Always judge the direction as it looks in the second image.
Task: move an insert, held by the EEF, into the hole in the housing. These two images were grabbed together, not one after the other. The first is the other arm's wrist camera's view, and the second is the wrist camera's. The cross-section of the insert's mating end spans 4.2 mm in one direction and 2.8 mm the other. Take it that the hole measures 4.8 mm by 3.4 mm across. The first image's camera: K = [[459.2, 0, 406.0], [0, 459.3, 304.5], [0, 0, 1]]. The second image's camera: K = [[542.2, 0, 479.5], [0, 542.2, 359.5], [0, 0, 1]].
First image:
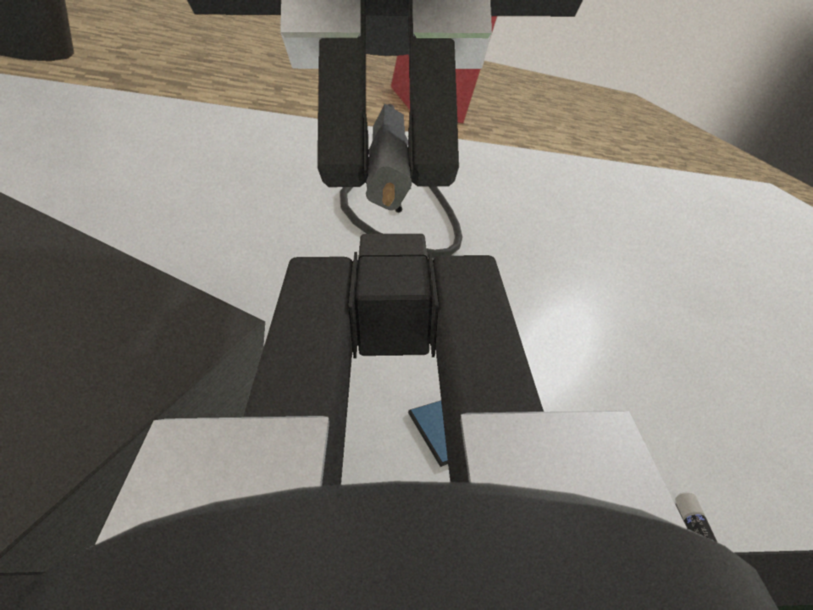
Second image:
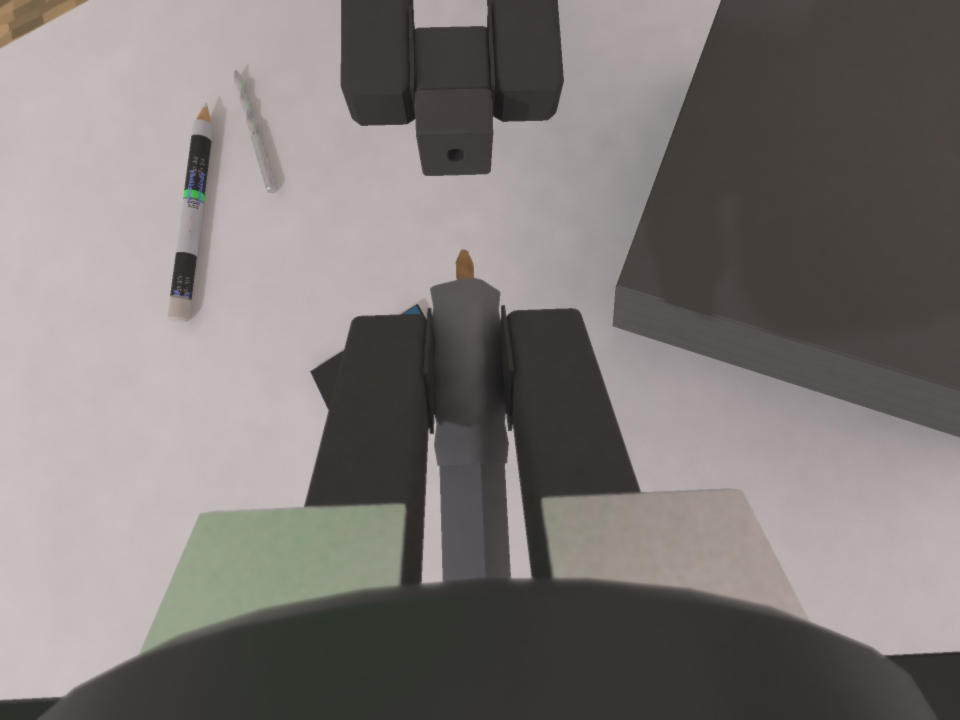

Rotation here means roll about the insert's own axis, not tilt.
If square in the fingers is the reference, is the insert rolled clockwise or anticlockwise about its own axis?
Anticlockwise

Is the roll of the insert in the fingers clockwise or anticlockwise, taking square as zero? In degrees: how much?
Anticlockwise, 29°

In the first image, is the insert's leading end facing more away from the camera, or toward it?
Toward
